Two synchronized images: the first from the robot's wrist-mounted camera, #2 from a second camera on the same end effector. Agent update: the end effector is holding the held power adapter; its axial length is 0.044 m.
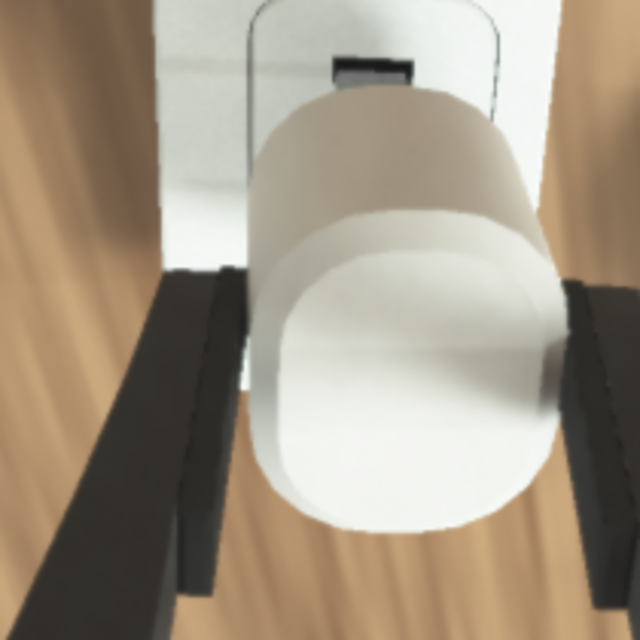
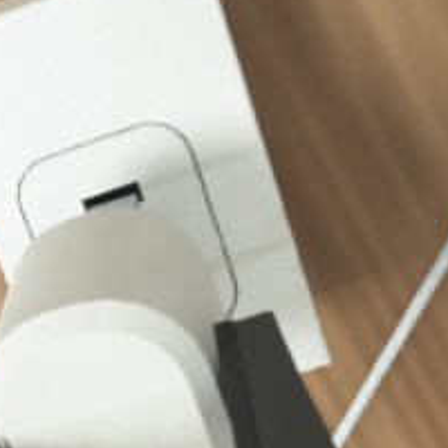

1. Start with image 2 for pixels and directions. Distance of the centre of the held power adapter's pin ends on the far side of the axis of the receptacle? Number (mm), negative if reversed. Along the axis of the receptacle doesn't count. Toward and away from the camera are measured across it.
0
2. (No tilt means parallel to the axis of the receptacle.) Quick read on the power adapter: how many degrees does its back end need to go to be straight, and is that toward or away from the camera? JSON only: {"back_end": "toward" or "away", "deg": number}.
{"back_end": "toward", "deg": 7}
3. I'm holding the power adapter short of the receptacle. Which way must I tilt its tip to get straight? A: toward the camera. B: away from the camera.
B
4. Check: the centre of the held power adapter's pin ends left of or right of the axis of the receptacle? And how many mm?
0 mm
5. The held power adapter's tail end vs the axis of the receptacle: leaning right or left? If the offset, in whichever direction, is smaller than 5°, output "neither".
neither
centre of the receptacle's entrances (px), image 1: [370, 131]
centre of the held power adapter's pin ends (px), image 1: [367, 141]
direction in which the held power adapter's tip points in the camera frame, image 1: [-0.08, -0.49, 0.87]
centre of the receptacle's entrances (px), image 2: [129, 246]
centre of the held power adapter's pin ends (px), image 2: [130, 249]
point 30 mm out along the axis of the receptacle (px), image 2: [124, 327]
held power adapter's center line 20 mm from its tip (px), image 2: [122, 322]
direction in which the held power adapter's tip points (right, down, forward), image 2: [0.06, -0.50, 0.86]
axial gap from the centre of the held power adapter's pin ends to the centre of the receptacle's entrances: 2 mm
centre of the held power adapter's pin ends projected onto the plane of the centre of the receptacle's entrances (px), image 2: [131, 245]
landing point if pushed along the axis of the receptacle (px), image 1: [367, 131]
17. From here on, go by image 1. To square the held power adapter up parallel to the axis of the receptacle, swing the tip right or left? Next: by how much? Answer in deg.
4° right
